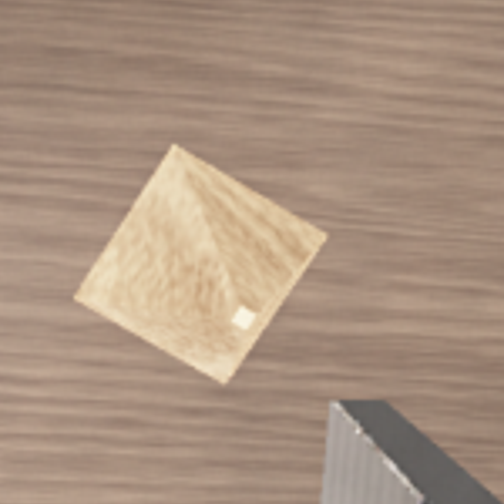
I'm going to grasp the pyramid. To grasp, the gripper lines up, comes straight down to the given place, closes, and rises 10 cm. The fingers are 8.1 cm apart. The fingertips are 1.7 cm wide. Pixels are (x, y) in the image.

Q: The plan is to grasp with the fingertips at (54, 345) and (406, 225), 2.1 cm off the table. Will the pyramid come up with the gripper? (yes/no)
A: no
